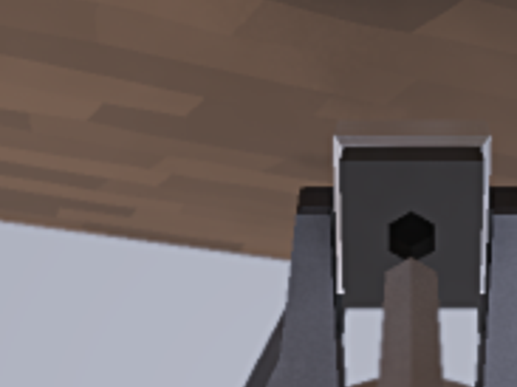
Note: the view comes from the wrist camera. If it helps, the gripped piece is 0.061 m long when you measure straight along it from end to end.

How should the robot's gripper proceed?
It's lined up and straight, so guide it straight in.
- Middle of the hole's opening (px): (411, 237)
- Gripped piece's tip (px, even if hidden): (411, 285)
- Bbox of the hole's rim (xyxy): [388, 212, 434, 262]
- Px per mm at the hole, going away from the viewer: 6.9
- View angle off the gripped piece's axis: 18°
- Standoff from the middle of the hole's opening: 21.3 mm
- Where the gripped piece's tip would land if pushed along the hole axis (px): (411, 237)
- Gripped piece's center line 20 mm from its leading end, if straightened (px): (410, 343)
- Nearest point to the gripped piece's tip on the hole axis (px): (411, 285)
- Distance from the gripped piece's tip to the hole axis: 0.0 mm
